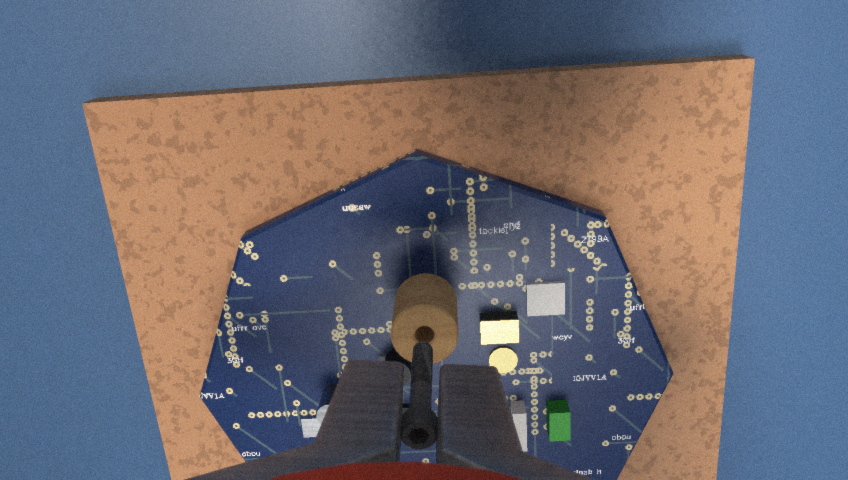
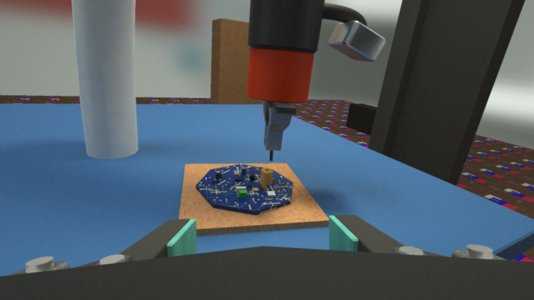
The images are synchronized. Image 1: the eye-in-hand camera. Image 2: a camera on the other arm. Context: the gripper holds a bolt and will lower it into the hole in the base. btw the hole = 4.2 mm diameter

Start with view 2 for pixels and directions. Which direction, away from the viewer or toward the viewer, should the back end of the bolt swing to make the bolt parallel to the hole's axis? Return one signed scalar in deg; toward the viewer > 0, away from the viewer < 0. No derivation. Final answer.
-0.4
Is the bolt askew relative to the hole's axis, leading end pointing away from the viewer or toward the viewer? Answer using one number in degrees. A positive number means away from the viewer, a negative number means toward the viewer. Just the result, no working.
+0.4
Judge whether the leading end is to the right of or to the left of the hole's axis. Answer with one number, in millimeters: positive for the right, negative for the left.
+3
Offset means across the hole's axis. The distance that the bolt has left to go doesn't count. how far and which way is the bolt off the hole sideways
3 mm right
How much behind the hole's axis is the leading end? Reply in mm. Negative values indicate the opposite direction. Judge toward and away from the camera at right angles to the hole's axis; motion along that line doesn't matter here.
+1
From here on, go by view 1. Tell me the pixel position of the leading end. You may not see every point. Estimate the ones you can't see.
(422, 349)
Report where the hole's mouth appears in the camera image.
(424, 335)
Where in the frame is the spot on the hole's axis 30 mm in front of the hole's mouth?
(421, 418)
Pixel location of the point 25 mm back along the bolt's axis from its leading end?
(419, 432)
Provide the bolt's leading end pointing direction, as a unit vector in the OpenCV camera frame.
[0.02, -0.40, 0.91]
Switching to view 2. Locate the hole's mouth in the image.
(267, 170)
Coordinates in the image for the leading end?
(271, 160)
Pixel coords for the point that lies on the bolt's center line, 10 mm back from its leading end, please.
(271, 152)
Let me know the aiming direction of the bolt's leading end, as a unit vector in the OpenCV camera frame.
[-0.04, 0.94, 0.34]
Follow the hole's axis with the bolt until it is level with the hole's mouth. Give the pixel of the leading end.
(270, 170)
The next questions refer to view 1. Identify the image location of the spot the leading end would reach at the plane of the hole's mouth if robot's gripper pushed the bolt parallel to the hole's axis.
(424, 320)
